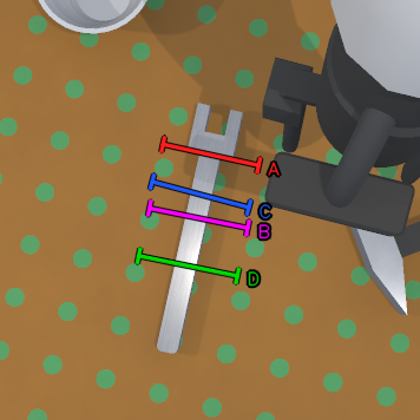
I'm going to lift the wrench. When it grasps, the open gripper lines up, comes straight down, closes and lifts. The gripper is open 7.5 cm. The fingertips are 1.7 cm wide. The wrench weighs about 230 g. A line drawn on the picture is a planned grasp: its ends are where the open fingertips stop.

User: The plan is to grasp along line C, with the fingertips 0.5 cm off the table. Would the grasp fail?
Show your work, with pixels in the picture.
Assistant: Open fingertips: (152, 181) and (248, 207)
Way in: clear.
The fingers overlap it by 0.5 cm from their tips.
They meet a corner or a slope.
That's too steep for friction to hold.
Answer: Yes.
